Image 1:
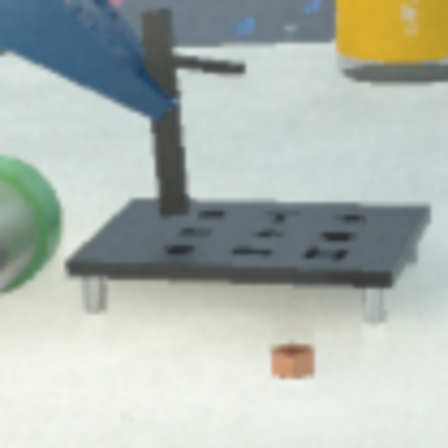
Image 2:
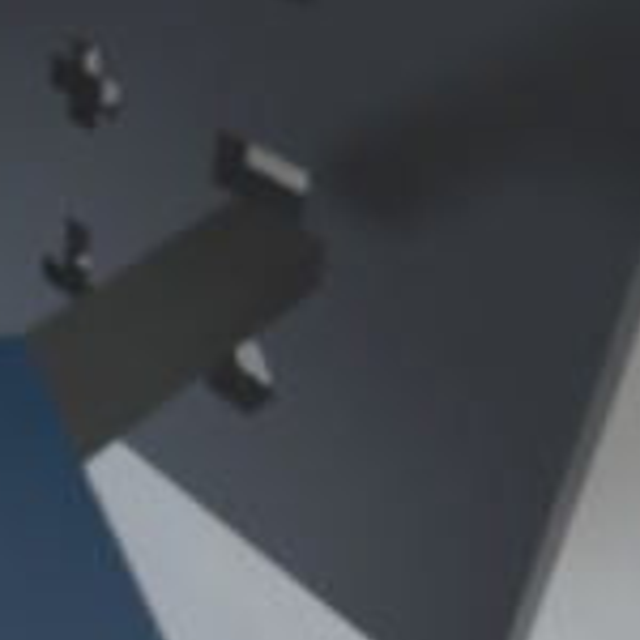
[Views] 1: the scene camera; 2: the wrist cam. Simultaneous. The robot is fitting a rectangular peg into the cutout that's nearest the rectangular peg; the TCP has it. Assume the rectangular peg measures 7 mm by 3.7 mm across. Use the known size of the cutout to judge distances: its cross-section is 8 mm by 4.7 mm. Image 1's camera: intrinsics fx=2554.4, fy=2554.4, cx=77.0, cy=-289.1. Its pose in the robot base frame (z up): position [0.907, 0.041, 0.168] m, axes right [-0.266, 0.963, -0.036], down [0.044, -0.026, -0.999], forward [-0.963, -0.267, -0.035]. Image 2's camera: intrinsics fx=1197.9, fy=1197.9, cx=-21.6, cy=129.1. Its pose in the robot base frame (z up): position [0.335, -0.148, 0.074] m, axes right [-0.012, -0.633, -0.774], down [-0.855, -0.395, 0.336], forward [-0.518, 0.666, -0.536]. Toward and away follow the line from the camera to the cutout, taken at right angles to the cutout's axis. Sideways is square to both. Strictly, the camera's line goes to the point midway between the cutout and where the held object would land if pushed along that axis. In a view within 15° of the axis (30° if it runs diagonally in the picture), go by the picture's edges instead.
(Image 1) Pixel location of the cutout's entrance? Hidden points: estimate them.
[196, 231]

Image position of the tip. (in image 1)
[175, 215]

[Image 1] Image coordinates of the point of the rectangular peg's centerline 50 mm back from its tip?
[156, 17]

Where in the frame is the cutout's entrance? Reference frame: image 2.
[257, 178]

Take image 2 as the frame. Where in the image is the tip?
[281, 238]

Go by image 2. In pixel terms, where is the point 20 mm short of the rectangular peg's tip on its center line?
[74, 382]

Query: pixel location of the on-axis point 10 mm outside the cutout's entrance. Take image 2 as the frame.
[159, 232]

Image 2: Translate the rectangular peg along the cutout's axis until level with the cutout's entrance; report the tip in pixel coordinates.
[319, 215]

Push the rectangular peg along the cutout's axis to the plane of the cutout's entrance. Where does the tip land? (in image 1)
[175, 230]

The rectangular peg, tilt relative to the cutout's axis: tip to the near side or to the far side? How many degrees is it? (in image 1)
Near side, 1°

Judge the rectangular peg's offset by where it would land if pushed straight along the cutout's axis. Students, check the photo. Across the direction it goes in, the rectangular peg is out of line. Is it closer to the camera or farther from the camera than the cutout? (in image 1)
Farther

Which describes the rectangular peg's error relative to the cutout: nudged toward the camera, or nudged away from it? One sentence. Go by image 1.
It's nudged away from the camera.

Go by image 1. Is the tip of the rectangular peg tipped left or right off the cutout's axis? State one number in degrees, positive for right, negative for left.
3

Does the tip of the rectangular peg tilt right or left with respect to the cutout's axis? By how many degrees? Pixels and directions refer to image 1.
Right, 3°

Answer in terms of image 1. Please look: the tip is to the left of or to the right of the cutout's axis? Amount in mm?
Left, 5.2 mm

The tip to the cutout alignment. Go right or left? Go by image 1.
Right
